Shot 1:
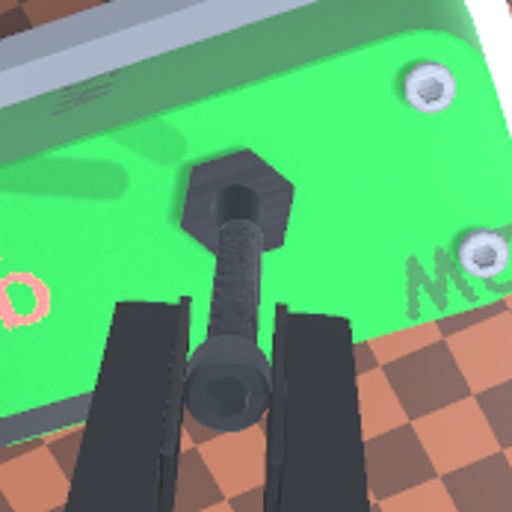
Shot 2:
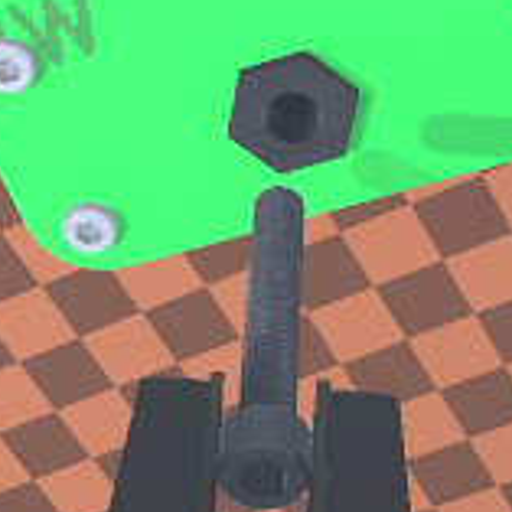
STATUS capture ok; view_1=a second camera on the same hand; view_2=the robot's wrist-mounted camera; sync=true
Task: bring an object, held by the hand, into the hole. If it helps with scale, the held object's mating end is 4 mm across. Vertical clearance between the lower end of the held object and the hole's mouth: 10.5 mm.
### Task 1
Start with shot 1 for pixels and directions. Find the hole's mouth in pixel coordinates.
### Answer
[237, 209]
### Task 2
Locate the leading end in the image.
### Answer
[241, 238]
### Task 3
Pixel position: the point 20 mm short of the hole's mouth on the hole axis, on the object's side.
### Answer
[228, 294]
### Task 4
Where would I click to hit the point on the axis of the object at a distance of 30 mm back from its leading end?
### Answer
[227, 391]
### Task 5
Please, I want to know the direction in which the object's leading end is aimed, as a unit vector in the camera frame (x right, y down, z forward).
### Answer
[0.09, -0.37, 0.92]
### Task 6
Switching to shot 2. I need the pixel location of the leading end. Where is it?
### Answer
[279, 205]
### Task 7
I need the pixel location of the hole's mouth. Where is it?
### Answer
[292, 118]
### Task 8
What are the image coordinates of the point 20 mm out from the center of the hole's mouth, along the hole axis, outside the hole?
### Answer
[284, 266]
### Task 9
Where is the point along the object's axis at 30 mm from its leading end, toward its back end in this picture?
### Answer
[263, 470]
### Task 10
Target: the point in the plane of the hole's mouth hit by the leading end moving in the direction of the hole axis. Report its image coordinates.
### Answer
[283, 131]
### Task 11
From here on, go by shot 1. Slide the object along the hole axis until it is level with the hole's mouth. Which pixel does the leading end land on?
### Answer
[244, 196]
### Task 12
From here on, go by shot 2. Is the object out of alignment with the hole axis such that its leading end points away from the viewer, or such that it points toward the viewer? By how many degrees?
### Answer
0°
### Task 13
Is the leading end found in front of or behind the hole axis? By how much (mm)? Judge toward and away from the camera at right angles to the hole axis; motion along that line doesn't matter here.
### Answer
Behind, 1 mm
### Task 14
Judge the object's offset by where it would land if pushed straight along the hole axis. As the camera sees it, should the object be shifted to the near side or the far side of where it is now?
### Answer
the near side
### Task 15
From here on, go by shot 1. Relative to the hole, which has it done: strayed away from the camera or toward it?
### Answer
toward
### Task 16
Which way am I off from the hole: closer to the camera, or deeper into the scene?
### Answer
Closer to the camera.
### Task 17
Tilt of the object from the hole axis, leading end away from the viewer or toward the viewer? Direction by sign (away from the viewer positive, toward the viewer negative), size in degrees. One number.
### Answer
0
